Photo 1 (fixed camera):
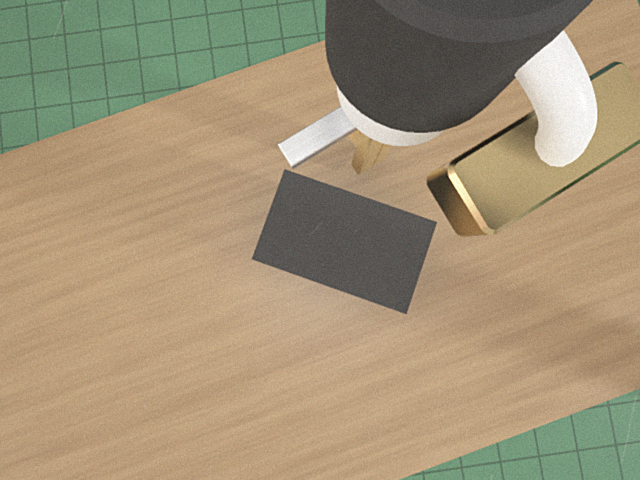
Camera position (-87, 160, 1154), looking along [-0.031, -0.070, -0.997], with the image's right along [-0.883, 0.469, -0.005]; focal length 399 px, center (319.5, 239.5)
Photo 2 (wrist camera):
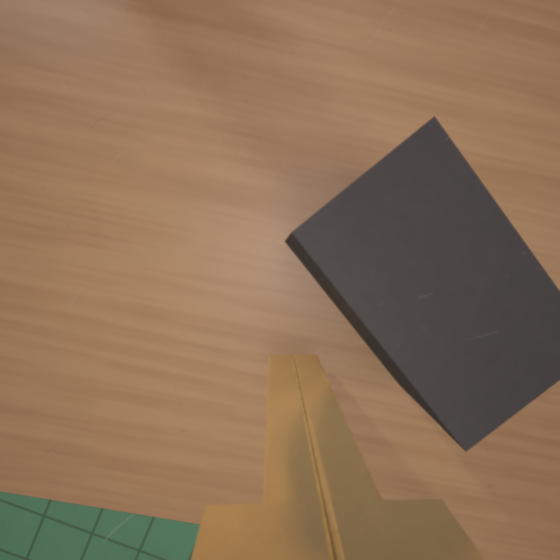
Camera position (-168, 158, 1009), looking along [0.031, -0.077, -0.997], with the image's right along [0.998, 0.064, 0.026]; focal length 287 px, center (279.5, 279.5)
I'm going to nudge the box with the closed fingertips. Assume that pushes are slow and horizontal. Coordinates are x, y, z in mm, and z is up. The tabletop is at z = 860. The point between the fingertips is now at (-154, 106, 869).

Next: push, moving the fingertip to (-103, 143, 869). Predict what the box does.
It slides, and turns counterclockwise by about 30° (seen from above).

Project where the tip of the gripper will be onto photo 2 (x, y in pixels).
(400, 297)

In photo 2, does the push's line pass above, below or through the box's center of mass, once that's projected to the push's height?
Below it
